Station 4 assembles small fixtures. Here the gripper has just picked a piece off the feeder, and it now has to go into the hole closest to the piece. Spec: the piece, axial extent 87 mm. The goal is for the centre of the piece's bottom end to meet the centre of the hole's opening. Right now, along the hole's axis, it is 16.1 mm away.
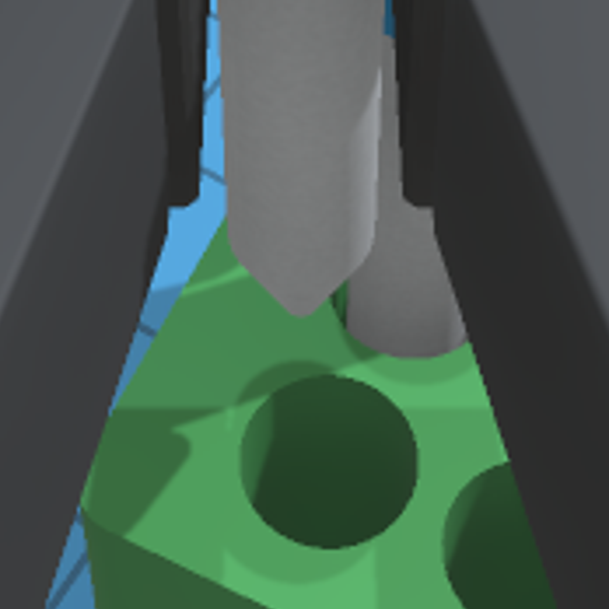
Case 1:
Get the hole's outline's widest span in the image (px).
180 px
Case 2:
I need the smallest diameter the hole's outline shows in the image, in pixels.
172 px
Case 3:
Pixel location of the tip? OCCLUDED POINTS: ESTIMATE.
(301, 300)
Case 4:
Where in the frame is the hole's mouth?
(328, 458)
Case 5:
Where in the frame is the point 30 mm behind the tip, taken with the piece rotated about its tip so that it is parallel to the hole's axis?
(301, 68)
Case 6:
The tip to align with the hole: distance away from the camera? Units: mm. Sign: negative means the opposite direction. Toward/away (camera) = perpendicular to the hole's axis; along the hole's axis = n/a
-5
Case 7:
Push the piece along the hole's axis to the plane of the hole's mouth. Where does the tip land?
(301, 403)
